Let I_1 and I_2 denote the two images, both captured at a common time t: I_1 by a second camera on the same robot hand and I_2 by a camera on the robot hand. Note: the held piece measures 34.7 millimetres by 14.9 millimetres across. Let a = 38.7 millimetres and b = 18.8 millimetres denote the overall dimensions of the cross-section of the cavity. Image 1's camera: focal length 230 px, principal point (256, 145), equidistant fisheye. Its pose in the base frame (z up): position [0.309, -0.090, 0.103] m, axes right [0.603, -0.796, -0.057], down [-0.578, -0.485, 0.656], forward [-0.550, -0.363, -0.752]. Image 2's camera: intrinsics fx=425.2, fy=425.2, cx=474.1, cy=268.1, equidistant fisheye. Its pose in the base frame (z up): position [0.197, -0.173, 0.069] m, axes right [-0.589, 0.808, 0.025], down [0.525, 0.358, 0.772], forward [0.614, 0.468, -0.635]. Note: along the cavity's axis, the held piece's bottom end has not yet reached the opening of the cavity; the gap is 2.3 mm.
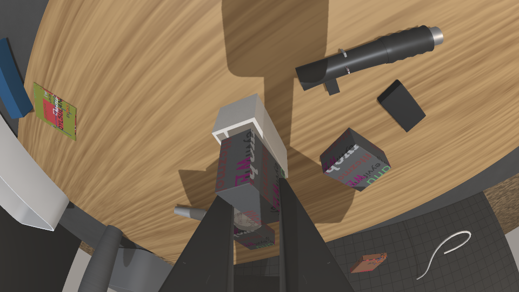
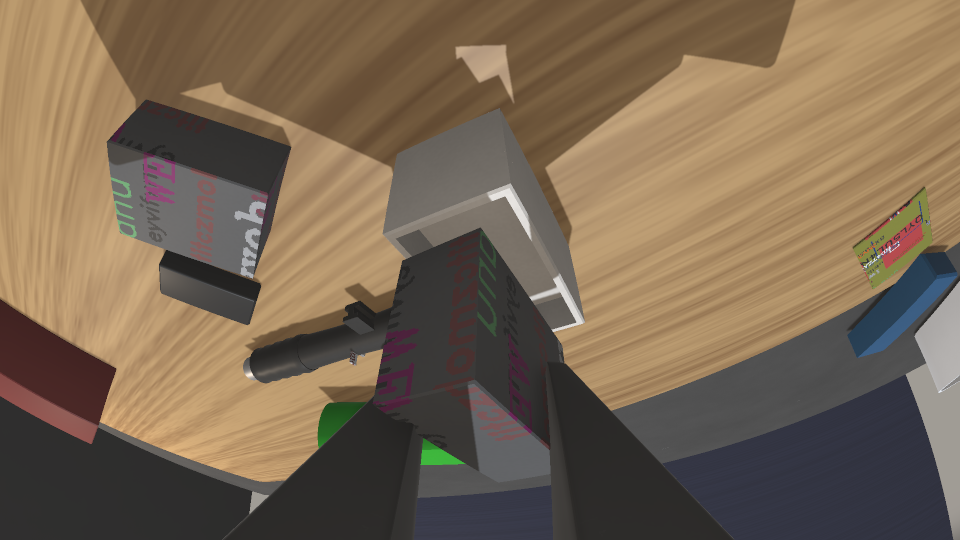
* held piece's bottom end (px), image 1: (255, 156)
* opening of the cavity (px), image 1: (252, 157)
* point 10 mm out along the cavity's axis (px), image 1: (251, 172)
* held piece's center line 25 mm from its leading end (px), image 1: (255, 203)
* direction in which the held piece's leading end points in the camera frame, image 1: [0.00, -0.74, 0.67]
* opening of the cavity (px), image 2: (499, 286)
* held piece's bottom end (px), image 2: (491, 307)
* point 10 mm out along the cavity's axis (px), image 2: (503, 334)
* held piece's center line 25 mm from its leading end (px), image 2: (489, 433)
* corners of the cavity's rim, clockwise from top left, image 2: (395, 238), (505, 196), (576, 322), (495, 345)
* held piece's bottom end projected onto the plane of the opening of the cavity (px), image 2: (490, 296)
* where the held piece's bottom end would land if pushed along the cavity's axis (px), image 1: (255, 153)
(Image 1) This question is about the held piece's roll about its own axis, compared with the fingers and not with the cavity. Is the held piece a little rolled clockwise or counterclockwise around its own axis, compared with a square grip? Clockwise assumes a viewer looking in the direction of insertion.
counterclockwise
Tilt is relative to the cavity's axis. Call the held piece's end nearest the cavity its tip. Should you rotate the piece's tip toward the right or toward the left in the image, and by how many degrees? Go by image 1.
Toward the right, 4°
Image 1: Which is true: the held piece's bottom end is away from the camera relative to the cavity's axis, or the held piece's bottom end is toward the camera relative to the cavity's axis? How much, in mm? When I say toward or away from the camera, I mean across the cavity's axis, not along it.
toward, 3.1 mm
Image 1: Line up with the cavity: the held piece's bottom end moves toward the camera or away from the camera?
away
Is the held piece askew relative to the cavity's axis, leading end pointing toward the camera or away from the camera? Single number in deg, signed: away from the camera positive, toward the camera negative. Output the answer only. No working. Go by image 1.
-6
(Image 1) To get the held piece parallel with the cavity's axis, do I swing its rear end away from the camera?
no
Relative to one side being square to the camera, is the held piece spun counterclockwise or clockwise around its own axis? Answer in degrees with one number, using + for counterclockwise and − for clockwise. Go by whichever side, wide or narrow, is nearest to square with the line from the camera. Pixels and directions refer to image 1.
29
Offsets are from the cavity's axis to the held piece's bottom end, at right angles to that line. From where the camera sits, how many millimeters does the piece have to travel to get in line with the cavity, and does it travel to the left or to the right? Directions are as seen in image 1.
1.4 mm, to the left
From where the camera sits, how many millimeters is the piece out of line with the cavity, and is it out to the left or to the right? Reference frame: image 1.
1.4 mm, to the right
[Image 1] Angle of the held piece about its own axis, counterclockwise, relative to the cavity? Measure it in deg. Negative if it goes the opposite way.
3
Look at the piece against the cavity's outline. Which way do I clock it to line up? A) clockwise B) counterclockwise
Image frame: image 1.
A
